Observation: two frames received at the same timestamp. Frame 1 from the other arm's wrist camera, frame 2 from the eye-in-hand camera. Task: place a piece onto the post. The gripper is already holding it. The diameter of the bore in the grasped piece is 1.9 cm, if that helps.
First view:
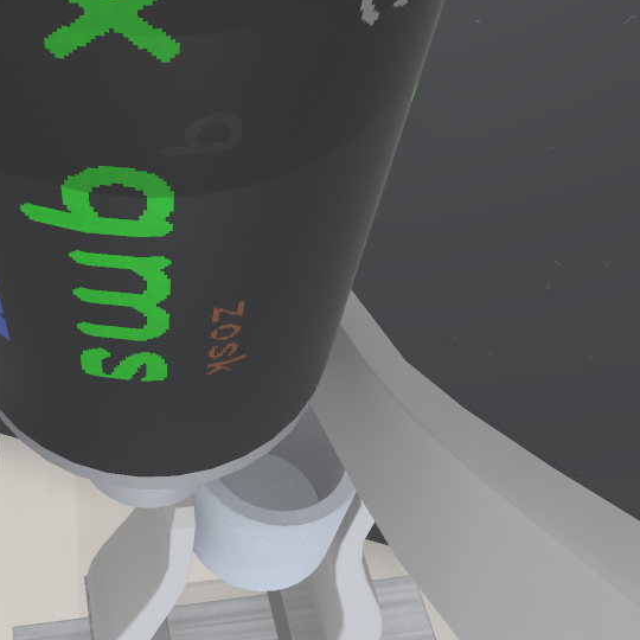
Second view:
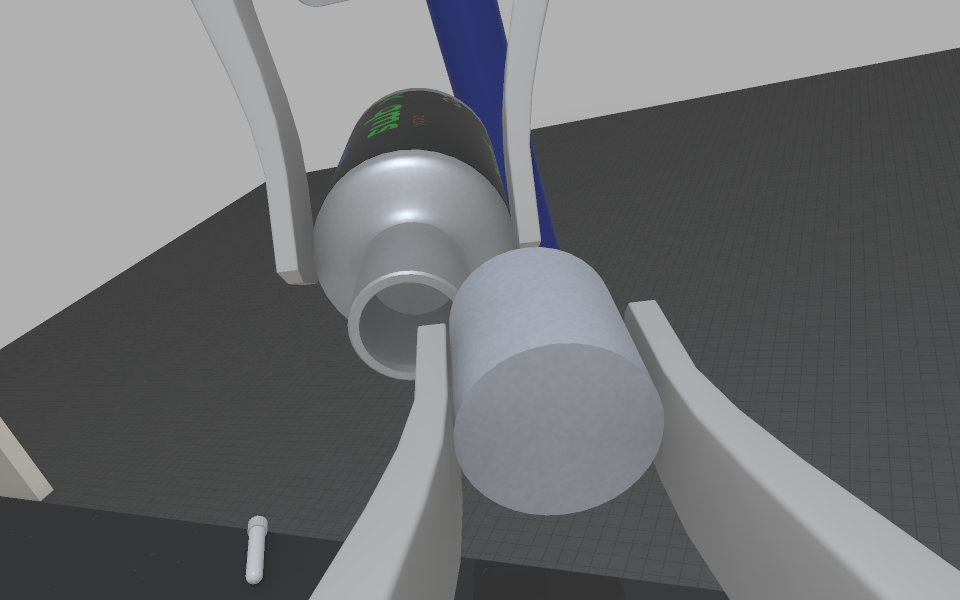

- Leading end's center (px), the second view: (531, 322)
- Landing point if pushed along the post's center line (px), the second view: (528, 310)
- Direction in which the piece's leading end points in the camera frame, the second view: [-0.06, -0.45, 0.89]
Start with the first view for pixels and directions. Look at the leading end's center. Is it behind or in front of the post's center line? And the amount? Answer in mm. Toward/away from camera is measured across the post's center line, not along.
Behind, 4.7 mm
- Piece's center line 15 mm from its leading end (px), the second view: (545, 379)
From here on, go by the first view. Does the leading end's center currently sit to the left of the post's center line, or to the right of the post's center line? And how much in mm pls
Right, 16.9 mm
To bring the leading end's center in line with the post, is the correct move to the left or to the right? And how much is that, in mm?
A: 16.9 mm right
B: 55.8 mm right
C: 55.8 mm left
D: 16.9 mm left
D
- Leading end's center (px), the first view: (275, 444)
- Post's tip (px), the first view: (147, 442)
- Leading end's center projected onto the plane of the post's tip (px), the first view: (279, 432)
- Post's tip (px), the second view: (410, 328)
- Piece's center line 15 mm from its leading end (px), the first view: (263, 488)
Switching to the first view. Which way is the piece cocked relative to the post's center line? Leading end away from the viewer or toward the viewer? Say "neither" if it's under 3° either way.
neither
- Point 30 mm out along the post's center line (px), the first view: (146, 525)
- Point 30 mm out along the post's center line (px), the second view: (402, 460)
